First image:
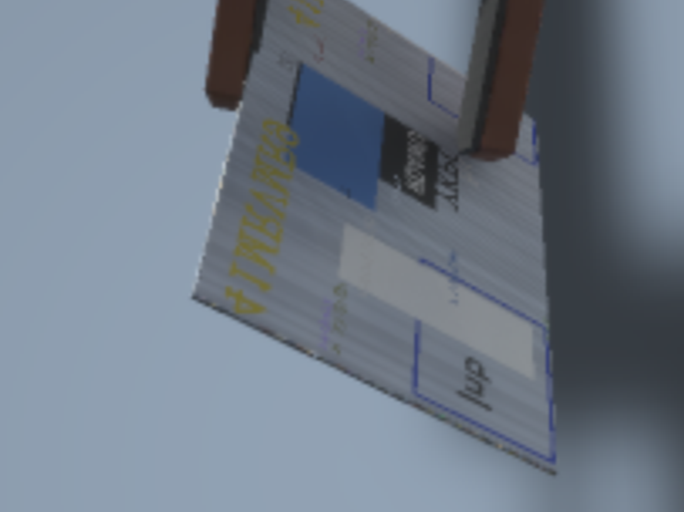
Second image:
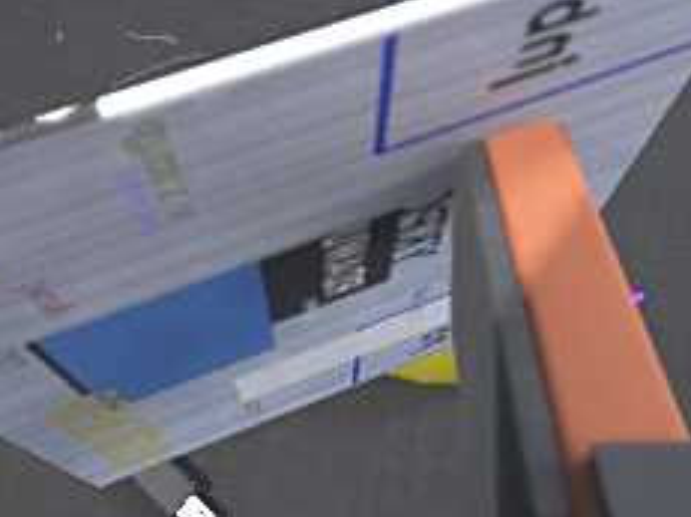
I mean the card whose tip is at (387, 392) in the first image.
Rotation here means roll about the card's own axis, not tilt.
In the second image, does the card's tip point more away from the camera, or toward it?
away
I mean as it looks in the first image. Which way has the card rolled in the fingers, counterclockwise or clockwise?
clockwise
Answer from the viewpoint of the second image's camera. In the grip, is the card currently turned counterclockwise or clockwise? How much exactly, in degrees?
counterclockwise, 21°
